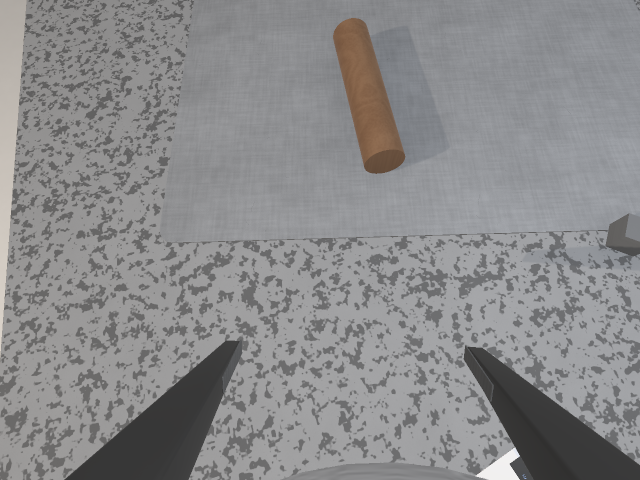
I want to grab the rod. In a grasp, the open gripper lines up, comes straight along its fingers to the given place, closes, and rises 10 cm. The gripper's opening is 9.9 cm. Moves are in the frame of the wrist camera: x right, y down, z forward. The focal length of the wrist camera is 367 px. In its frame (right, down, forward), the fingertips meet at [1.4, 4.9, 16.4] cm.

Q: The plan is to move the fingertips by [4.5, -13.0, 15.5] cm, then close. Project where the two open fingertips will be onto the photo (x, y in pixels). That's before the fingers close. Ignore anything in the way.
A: [331, 146] and [445, 147]

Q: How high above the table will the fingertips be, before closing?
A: 2.2 cm

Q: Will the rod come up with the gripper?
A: Yes.

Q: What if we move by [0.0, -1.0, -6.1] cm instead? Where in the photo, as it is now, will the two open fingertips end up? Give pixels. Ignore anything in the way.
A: [196, 373] and [551, 384]

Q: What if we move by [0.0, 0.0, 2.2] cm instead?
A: [251, 333] and [446, 338]

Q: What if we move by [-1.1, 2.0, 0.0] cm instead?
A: [218, 391] and [440, 398]

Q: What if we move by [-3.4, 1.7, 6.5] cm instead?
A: [209, 343] and [367, 348]

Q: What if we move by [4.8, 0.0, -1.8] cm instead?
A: [352, 359] and [604, 366]

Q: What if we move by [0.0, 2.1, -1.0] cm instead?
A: [237, 401] and [473, 409]

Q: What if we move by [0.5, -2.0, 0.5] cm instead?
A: [255, 299] and [472, 304]
